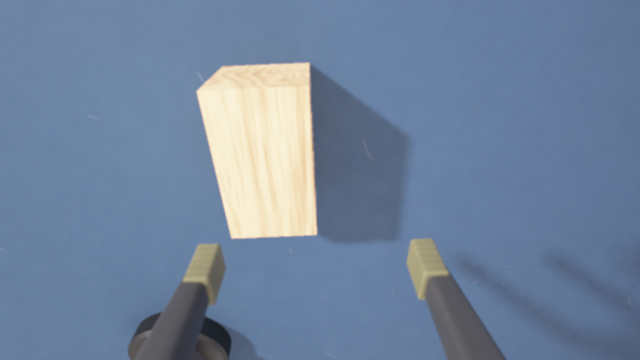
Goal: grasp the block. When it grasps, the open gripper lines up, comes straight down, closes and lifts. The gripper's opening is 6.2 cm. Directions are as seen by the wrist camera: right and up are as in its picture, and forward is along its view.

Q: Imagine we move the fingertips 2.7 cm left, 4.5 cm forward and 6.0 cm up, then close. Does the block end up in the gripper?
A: Yes.

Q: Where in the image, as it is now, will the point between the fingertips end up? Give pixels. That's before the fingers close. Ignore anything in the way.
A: (261, 105)

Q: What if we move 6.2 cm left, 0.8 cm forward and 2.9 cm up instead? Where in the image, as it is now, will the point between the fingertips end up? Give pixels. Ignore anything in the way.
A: (146, 168)

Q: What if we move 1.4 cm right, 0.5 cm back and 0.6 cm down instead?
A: (361, 275)

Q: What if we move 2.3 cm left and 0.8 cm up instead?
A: (247, 229)

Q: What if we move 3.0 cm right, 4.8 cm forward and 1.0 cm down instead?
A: (378, 252)
